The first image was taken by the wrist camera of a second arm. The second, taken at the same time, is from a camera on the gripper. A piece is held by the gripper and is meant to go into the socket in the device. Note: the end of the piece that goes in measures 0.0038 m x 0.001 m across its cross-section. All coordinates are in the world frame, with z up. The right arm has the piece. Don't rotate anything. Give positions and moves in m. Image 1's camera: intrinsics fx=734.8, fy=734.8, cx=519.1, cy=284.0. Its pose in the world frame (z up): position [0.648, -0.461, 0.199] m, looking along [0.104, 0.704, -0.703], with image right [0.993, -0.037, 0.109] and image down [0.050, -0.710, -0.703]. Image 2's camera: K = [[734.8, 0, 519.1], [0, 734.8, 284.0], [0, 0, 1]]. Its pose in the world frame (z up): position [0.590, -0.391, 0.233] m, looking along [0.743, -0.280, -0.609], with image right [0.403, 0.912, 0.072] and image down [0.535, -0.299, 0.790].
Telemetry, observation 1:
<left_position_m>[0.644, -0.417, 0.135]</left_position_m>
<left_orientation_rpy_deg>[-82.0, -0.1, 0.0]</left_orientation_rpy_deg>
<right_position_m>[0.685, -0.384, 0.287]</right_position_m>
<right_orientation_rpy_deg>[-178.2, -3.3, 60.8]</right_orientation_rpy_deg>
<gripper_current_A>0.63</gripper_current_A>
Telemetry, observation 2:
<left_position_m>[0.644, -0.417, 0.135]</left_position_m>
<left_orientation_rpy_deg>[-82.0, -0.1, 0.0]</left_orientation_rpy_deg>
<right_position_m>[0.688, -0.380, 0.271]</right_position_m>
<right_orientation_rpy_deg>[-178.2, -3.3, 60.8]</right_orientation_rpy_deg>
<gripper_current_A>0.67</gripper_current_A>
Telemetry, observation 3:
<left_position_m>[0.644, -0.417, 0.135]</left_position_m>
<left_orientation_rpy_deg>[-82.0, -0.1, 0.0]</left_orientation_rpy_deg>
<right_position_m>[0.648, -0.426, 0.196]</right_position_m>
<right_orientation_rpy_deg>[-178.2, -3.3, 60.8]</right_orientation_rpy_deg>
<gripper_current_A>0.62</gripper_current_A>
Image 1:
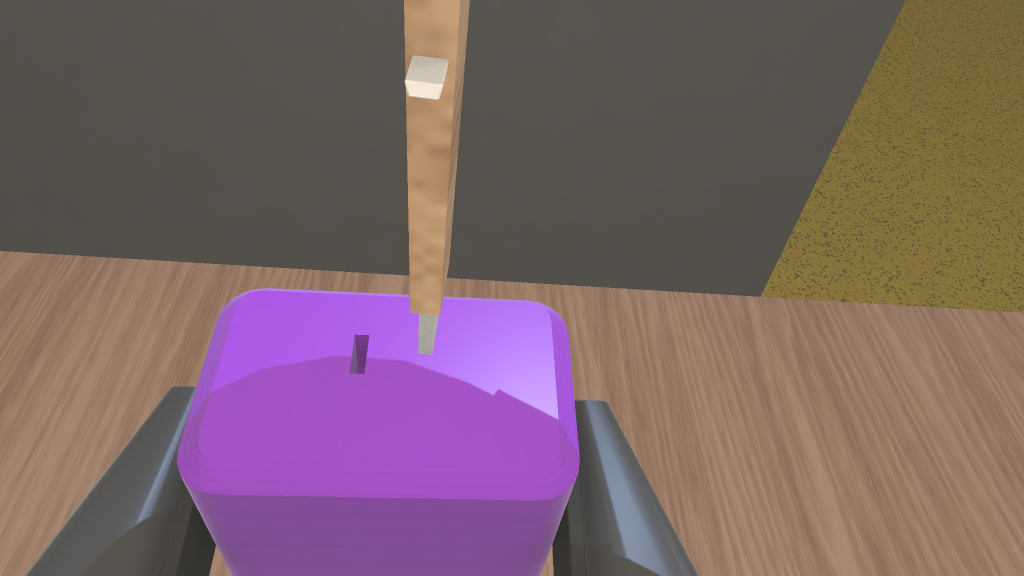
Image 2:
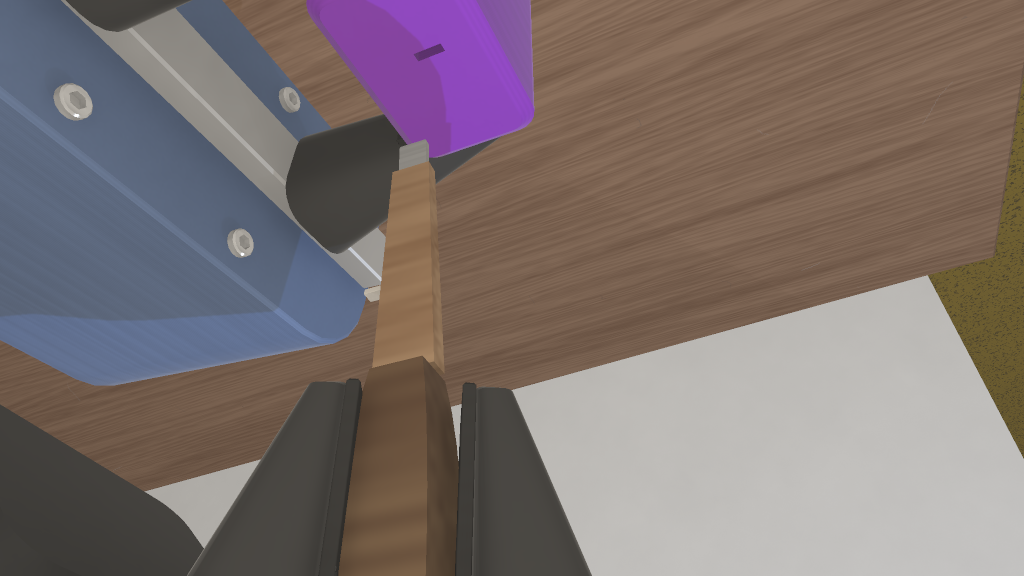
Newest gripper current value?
0.62 A
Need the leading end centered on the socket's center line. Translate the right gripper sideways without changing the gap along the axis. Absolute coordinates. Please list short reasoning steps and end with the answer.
Now at [0.648, -0.426, 0.196]
Move by [-0.006, 0.005, 0.000]
x: 0.648 - 0.006 = 0.642
y: -0.426 + 0.005 = -0.421
z: 0.196 + 0.000 = 0.196
=> [0.642, -0.421, 0.196]
